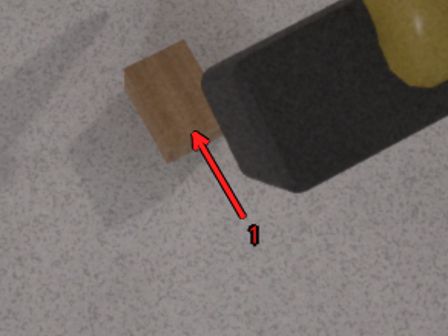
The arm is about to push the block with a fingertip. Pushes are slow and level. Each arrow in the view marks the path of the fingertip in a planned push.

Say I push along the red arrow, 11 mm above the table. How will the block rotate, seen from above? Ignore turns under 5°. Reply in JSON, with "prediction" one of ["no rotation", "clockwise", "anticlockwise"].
{"prediction": "no rotation"}
